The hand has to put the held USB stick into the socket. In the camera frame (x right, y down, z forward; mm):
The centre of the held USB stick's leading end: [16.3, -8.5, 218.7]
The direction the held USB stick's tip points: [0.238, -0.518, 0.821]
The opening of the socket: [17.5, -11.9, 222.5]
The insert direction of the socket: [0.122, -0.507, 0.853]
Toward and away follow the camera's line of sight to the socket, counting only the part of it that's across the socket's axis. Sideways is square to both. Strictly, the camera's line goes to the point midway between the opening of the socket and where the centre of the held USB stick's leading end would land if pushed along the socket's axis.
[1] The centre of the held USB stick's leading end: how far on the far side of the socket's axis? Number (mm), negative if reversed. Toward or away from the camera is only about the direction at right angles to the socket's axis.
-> 1.1
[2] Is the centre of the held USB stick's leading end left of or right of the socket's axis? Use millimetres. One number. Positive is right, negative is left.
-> -0.6
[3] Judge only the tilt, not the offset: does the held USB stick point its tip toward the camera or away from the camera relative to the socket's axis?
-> toward
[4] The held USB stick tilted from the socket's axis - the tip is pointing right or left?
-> right
